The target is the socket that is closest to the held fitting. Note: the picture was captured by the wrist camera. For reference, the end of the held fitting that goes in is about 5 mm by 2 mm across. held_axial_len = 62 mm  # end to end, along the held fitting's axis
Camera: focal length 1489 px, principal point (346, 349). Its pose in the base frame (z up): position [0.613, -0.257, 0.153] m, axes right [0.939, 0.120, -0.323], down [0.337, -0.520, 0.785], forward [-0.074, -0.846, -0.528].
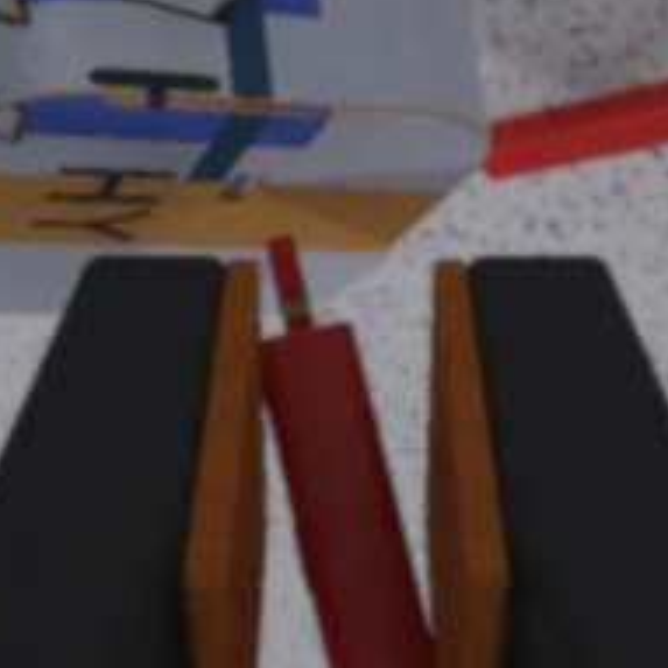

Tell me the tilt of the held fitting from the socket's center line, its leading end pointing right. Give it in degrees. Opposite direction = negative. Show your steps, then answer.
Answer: Leading end at (279, 245)
20 mm back along its center line: (346, 519)
If it were straight, that would be at (310, 523)
The difference has a component of 36.0 px right
At about 14.75 px/mm, that's 36.0 / 14.75 = 2.4 mm
Its back end leans asin(2.4 / 20) = 7° that way, so its leading end points left
Final answer: -7
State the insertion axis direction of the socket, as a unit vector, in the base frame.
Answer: [-0.45, 0.25, -0.86]
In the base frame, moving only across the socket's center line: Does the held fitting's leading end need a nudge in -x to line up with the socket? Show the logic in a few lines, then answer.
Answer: Move right ≈ -2.3 mm, along [0.89, 0.14, -0.43]
Move away from the camera ≈ 1.5 mm, along [0.01, -0.96, -0.29]
x: -2.3 × 0.89 + 1.5 × 0.01 = -2.0 mm
Final answer: Yes
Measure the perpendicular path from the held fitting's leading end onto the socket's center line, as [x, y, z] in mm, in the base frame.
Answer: [-2.0, -1.8, 0.6]
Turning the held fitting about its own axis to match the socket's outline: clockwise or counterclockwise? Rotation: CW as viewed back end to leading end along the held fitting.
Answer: Clockwise
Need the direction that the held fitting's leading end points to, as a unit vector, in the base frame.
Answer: [-0.56, 0.28, -0.78]
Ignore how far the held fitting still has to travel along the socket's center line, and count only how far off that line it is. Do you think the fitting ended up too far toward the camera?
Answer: Yes
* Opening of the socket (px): (241, 187)
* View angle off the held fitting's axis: 73°
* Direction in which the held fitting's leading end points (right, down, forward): [-0.24, -0.95, 0.22]
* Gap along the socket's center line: 5.3 mm
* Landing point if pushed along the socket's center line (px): (271, 176)
